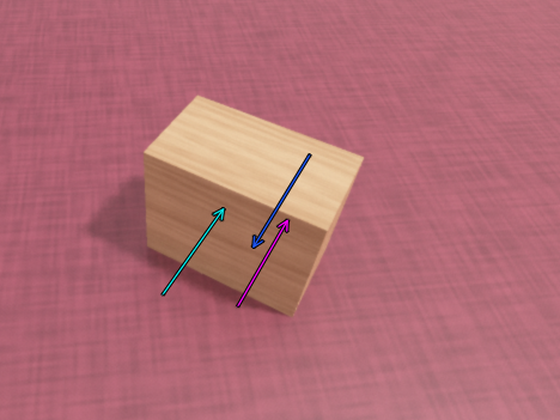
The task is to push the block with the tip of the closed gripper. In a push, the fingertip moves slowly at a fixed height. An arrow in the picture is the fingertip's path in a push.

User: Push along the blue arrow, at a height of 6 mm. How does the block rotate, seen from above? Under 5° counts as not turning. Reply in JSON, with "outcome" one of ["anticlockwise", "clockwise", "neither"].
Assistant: {"outcome": "clockwise"}
